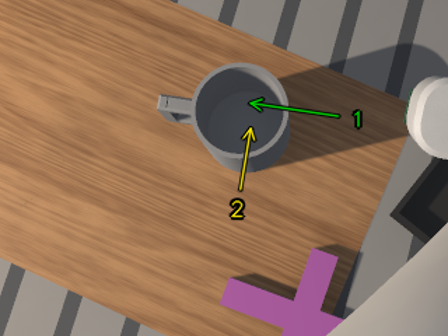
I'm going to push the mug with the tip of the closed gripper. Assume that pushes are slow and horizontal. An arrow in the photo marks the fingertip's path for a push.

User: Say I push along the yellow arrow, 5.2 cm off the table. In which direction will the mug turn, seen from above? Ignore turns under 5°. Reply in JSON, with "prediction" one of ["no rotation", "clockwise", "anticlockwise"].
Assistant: {"prediction": "anticlockwise"}
